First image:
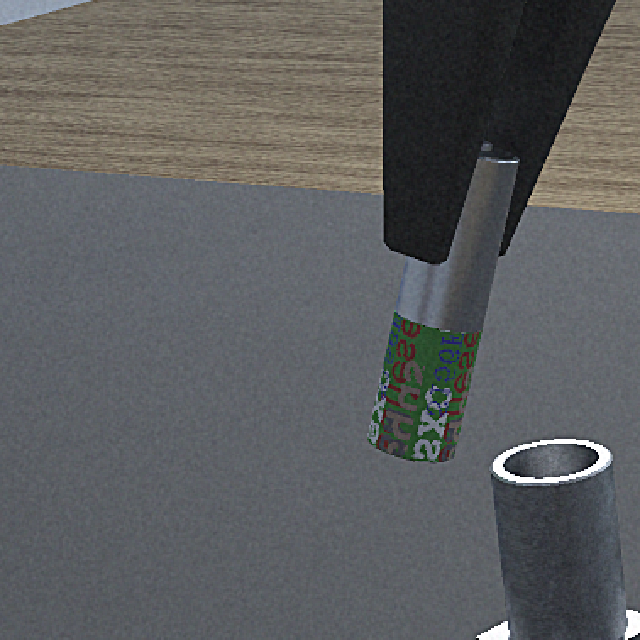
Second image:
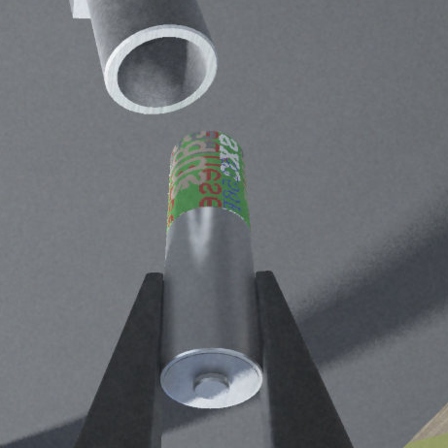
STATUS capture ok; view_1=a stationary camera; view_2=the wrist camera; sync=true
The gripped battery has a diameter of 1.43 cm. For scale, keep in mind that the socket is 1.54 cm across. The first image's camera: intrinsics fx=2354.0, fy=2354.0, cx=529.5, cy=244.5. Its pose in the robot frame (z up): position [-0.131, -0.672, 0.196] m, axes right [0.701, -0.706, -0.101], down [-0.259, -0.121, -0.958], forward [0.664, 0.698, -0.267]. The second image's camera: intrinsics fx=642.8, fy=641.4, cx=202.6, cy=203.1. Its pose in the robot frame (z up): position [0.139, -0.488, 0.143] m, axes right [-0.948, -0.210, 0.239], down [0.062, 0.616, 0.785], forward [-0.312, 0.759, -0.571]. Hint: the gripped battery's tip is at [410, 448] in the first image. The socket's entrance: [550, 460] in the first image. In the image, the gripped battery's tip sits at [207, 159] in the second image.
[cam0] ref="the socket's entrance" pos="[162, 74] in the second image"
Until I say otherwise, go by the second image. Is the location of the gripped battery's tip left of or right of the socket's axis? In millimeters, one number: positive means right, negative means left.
3.0

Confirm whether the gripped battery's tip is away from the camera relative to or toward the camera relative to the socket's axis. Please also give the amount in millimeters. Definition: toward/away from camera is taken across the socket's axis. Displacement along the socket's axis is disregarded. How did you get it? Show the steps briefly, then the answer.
The second image: tip at [207, 159], socket at [162, 74]
The first image: tip at [410, 448], socket at [550, 460]
Let g be the gap along the axis, d the offset away from the second image's camera, and s the offset to the right in the second image
s ≈ 3.0 mm
In the second image it looks 18.1 mm out along the axis: 0.68 g + 0.73 d - 0.01 s = 18.1
In the first image it looks -22.2 mm across the axis (right is positive): -0.92 d - 0.39 s = -22.2
Solving: g = 2.1 mm, d = 22.9 mm
Answer: away, 22.9 mm

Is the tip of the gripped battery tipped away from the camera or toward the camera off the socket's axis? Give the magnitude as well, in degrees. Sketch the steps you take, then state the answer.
If it were straight, the gripped battery would be seen about 52° from end-on
It's seen about 37° from end-on
Its tail end leans 52 - 37 = 15° toward the camera, so its tip points away from the camera
Answer: away, 15°

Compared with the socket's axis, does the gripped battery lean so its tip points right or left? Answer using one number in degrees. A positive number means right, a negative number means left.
10
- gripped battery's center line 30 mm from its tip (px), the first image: [449, 270]
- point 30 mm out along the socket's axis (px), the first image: [531, 280]
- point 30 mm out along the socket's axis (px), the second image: [206, 216]
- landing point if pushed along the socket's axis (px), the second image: [204, 151]
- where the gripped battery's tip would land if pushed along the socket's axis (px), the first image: [412, 461]
